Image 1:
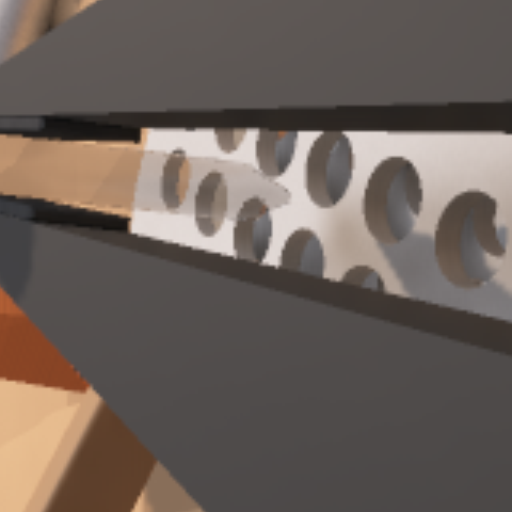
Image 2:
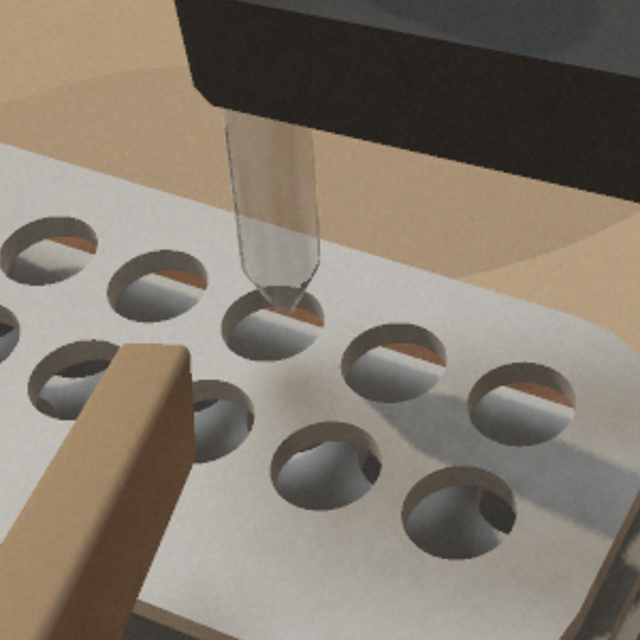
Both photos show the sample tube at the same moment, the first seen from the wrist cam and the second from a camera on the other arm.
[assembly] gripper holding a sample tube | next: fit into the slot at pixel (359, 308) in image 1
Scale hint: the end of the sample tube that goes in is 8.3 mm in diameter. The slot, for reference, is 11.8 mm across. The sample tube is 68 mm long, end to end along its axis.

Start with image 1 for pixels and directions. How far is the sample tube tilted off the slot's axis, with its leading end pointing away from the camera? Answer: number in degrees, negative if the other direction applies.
5.4
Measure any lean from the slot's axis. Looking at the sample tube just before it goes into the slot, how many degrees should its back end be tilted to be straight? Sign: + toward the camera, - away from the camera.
-5.4°
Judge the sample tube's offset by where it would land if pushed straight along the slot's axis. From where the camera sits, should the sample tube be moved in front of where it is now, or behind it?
in front
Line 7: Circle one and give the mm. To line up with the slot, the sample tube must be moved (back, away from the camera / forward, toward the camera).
Forward, toward the camera, 6.4 mm
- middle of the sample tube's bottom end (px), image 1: (286, 196)
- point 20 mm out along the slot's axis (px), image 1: (221, 292)
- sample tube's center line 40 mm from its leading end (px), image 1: (23, 166)
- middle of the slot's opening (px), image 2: (325, 465)
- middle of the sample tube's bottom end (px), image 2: (285, 307)
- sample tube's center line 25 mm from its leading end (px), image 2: (268, 129)
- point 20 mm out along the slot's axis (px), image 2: (297, 336)
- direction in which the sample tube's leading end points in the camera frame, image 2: [-0.05, 0.63, 0.78]
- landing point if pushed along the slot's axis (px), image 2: (296, 359)
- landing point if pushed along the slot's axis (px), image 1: (341, 203)
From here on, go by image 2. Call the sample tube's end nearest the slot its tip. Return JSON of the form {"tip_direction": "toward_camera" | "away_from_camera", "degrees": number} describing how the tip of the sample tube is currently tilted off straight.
{"tip_direction": "away_from_camera", "degrees": 2.7}
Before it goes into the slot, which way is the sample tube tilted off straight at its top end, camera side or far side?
Camera side
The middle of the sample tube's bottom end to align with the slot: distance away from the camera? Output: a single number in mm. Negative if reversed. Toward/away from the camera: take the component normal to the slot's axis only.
-15.5
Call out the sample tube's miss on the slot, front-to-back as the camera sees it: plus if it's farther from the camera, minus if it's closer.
+15.5 mm
